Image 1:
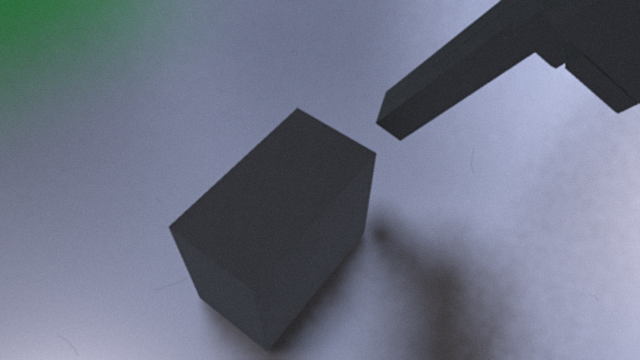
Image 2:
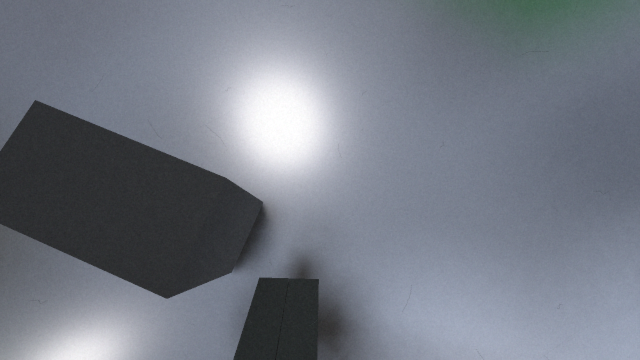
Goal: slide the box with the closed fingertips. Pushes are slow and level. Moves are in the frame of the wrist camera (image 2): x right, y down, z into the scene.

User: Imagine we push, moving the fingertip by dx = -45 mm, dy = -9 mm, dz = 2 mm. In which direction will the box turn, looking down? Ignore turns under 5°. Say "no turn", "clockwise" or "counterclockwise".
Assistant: clockwise

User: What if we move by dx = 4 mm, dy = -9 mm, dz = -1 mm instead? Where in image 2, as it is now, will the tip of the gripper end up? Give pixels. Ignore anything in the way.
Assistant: (299, 269)

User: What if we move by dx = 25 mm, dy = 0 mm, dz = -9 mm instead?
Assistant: (365, 304)

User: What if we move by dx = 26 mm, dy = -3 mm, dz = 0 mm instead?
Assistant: (363, 284)
